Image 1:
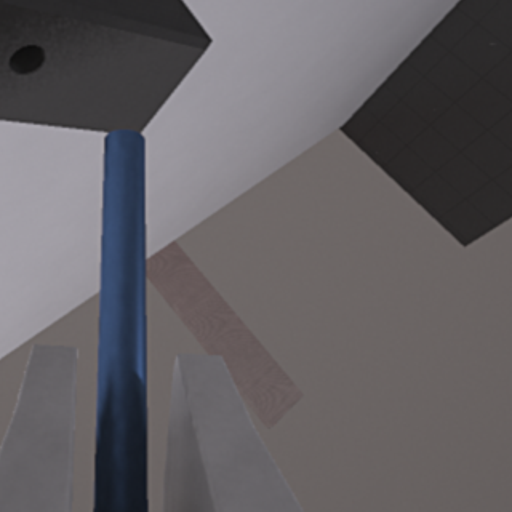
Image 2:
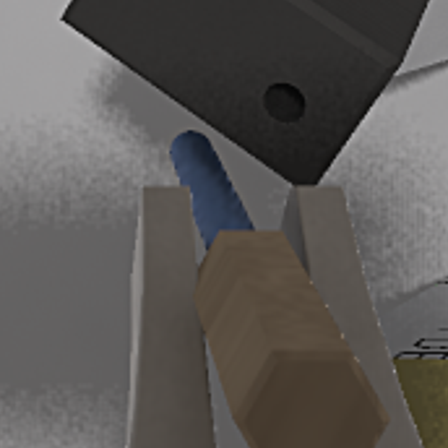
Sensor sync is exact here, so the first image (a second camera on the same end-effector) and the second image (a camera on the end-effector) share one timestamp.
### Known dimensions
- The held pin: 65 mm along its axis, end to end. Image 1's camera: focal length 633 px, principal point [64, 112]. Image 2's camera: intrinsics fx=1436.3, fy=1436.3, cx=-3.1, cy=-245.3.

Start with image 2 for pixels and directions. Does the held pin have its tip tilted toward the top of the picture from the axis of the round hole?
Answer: No

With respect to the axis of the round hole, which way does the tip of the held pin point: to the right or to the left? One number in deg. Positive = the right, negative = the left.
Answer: -22
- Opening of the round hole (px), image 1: [28, 60]
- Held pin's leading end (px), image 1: [124, 139]
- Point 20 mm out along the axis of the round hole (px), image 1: [83, 183]
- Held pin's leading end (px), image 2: [191, 152]
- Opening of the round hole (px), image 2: [284, 103]
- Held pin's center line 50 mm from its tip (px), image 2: [272, 331]
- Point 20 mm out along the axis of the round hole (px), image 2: [241, 175]
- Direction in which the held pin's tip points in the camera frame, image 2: [0.02, 0.02, 1.00]
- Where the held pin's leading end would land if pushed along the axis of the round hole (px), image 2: [229, 97]
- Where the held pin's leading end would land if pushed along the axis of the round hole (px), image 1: [75, 47]

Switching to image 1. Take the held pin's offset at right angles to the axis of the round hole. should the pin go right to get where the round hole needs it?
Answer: no

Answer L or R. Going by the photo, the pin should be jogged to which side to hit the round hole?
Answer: L
